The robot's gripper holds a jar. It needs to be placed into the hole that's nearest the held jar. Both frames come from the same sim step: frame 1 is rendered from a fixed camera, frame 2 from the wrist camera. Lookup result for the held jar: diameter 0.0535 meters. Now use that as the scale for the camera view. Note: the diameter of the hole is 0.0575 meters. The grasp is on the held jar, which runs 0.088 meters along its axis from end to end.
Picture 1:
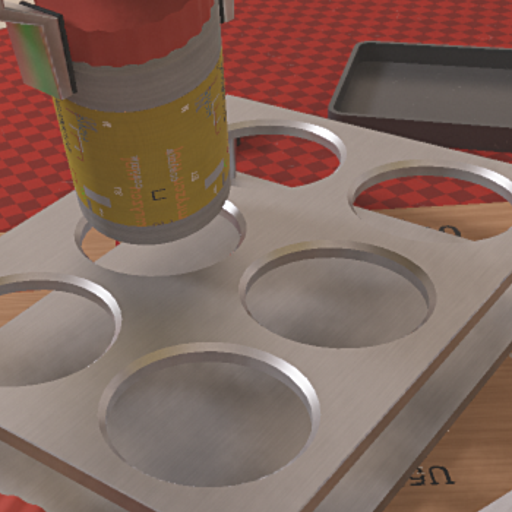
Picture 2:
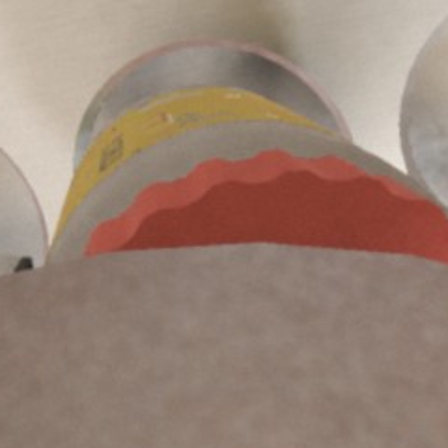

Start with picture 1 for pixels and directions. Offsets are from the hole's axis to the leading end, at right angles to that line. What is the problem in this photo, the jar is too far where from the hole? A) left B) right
A
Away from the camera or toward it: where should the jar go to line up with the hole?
Toward it
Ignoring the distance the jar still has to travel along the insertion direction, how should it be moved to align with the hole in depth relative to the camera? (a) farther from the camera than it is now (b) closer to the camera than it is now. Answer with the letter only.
b
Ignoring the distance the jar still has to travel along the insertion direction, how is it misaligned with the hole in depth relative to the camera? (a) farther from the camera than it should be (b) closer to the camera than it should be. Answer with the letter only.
a
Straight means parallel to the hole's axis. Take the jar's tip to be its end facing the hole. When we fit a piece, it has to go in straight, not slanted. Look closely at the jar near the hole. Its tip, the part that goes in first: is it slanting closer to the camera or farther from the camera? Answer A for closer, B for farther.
B
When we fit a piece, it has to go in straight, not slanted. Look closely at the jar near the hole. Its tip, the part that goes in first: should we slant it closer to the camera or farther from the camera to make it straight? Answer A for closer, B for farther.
A
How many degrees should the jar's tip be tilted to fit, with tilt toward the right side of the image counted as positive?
-4°
